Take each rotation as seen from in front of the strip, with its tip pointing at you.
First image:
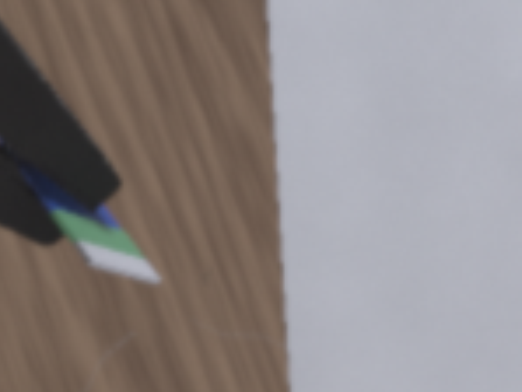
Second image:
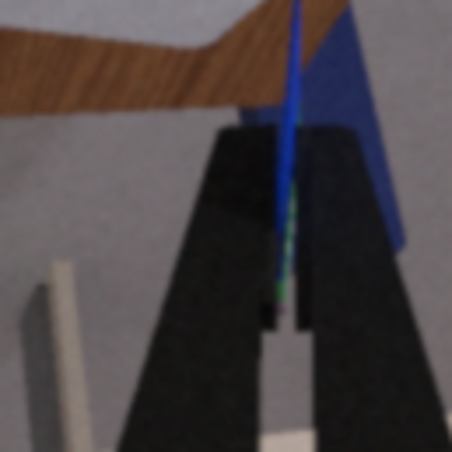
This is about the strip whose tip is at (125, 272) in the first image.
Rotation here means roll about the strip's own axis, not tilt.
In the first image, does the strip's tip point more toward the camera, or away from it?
Toward
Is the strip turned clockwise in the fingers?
No
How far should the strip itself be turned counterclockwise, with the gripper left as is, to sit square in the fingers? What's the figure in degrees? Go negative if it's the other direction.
-5
